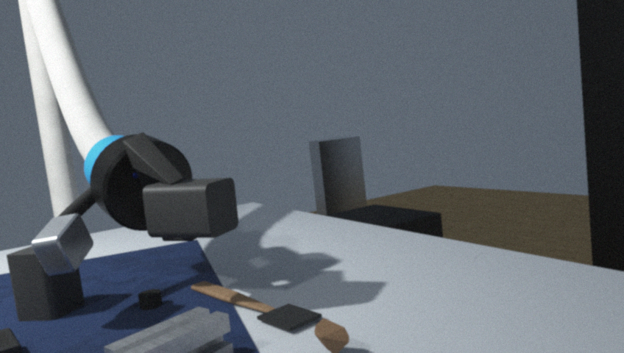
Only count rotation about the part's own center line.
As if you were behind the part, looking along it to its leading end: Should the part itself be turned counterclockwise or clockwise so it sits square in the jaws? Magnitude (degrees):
Clockwise, 22 degrees
